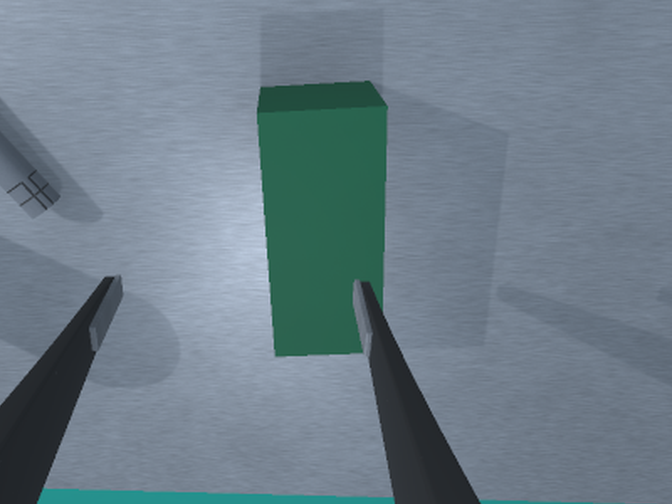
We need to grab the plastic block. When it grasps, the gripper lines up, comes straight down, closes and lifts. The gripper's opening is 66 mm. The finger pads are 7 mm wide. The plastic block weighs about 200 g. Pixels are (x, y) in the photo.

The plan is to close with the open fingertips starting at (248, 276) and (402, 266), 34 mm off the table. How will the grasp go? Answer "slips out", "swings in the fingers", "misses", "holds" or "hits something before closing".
holds
